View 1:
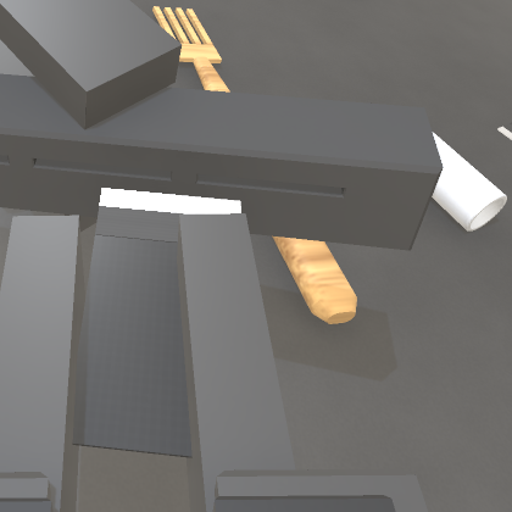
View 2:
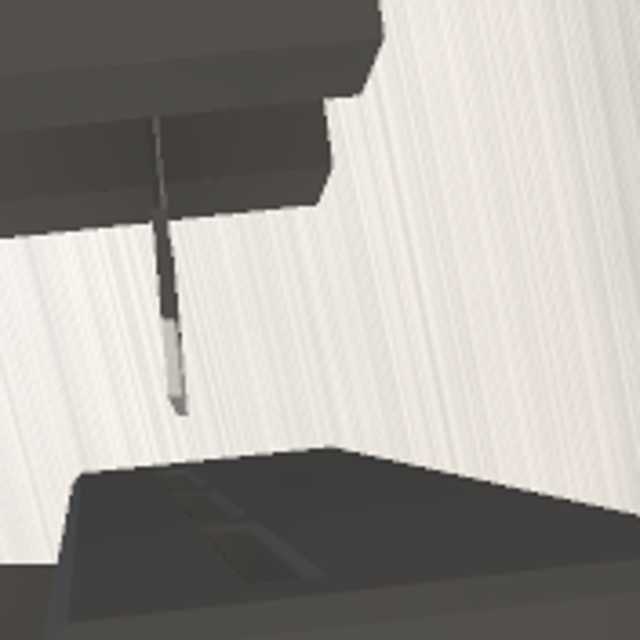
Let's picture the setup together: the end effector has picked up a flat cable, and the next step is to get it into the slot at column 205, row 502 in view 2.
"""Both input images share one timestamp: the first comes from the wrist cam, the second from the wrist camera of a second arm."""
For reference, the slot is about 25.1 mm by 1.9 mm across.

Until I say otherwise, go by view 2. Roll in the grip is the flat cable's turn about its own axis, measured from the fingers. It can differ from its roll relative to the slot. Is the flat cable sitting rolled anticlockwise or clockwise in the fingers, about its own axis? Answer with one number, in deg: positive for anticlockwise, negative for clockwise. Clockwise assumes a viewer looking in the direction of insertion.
-3
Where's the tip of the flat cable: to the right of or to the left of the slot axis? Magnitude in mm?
left, 1 mm
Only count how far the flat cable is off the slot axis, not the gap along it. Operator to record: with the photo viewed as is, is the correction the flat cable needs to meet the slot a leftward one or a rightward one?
Rightward
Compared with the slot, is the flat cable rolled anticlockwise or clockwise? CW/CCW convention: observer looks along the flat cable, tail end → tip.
clockwise
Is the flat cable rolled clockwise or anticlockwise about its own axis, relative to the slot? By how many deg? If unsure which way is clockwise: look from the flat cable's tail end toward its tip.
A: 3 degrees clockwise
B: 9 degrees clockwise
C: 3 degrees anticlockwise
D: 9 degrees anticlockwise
A
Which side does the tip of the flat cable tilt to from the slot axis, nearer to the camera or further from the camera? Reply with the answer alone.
nearer
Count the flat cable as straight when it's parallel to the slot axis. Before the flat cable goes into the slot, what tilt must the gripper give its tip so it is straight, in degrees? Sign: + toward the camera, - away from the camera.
-3°
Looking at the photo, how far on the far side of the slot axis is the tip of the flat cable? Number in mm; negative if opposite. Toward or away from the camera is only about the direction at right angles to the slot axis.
13
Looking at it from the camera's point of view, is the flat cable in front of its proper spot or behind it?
behind
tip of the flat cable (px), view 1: (170, 195)
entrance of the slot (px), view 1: (101, 169)
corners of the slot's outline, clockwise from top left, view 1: (33, 159), (170, 172), (170, 179), (34, 166)
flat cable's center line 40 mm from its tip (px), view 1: (161, 437)
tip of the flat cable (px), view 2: (179, 406)
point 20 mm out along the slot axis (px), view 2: (169, 120)
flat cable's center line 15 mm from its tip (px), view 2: (156, 154)
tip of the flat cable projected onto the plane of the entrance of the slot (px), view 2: (186, 491)
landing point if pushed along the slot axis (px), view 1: (173, 175)
